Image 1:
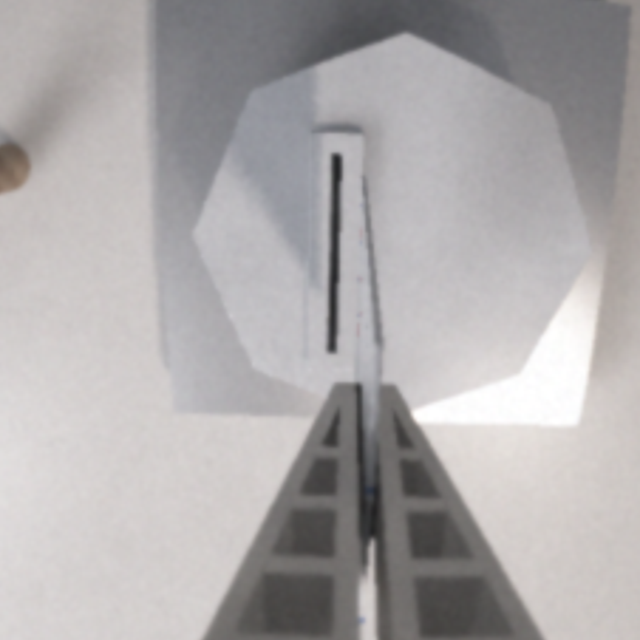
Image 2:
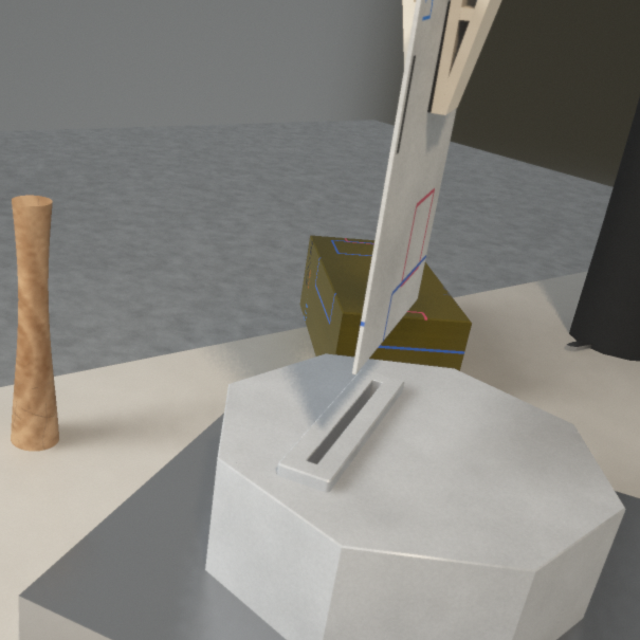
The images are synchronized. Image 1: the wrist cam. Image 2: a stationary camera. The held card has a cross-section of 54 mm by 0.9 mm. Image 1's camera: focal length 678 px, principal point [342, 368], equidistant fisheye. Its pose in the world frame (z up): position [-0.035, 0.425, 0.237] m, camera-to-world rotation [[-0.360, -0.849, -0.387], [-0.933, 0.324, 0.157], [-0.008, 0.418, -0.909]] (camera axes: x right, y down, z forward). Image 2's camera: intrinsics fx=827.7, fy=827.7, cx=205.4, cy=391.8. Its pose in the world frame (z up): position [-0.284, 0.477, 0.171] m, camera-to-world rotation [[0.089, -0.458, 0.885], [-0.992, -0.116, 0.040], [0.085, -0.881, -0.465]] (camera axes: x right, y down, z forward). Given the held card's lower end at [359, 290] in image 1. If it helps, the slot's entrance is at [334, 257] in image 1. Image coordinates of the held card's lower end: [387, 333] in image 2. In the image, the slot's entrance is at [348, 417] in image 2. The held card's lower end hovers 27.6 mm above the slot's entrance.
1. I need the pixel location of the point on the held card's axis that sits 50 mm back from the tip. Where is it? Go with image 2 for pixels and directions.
[424, 138]
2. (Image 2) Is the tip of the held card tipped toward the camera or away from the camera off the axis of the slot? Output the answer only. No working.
Away
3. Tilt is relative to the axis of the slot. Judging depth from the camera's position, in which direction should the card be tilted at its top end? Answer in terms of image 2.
Away from the camera's position
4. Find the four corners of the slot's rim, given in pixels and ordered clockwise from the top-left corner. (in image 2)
[373, 379], [382, 382], [317, 464], [306, 460]
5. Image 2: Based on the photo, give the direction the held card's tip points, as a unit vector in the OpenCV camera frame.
[-0.06, 0.86, 0.50]
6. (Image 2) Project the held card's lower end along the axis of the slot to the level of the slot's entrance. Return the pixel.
[369, 424]
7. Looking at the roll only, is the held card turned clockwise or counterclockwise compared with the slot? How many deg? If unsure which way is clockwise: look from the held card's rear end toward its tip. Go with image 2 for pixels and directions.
0 degrees
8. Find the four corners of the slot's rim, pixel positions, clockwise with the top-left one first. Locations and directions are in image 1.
[331, 153], [342, 153], [337, 352], [327, 352]
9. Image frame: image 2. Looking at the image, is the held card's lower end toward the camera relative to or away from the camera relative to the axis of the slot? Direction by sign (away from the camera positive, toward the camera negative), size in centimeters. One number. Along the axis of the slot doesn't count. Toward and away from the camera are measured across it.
-0.16
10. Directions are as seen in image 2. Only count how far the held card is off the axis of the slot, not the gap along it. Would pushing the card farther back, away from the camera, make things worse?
No
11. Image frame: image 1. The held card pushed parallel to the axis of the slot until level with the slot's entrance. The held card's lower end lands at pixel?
[357, 258]
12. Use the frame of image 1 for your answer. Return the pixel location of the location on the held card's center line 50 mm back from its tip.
[362, 398]
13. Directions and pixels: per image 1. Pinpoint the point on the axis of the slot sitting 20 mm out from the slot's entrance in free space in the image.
[332, 278]
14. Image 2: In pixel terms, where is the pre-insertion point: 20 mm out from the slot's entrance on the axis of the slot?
[360, 353]
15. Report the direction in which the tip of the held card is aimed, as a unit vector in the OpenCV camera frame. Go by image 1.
[0.01, -0.46, 0.89]
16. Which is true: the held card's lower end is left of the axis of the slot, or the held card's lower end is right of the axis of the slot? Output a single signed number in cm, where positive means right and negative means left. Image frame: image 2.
0.60
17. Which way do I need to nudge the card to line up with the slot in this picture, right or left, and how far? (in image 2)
Left, 6.0 mm
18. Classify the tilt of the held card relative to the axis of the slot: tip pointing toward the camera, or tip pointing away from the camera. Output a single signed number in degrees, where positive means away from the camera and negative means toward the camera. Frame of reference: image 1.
-3
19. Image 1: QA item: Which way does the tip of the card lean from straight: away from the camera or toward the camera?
The tip leans 3° toward the camera.
